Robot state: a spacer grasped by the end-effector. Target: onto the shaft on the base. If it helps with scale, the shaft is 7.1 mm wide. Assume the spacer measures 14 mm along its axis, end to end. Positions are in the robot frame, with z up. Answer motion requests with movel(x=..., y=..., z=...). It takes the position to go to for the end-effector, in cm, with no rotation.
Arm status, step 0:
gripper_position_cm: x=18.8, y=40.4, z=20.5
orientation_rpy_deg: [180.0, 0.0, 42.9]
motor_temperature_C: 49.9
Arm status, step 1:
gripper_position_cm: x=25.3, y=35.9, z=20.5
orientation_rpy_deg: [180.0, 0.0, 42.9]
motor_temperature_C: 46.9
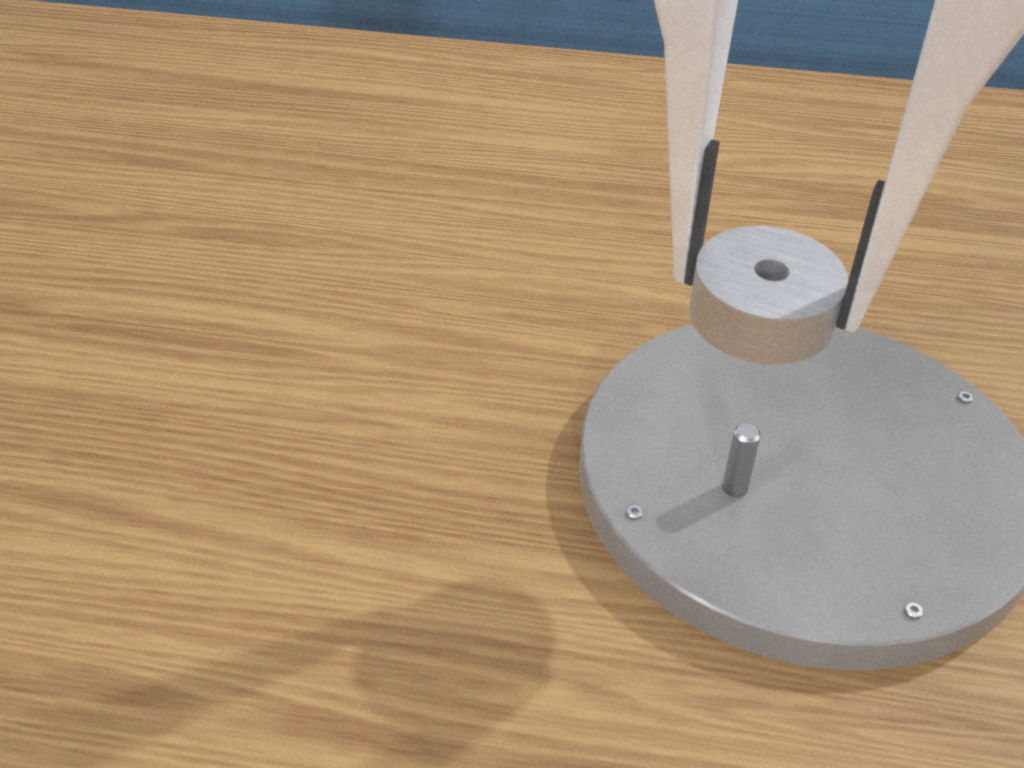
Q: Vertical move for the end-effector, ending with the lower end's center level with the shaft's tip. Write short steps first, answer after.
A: Now at x=25.3, y=35.9, z=20.5
Move by x=0.0, y=0.0, z=-3.7
x: 25.3 + 0.0 = 25.3
y: 35.9 + 0.0 = 35.9
z: 20.5 - 3.7 = 16.8
Final answer: movel(x=25.3, y=35.9, z=16.8)
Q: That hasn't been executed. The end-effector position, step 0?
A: x=18.8, y=40.4, z=20.5
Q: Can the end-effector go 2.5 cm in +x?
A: movel(x=27.8, y=35.9, z=20.5)
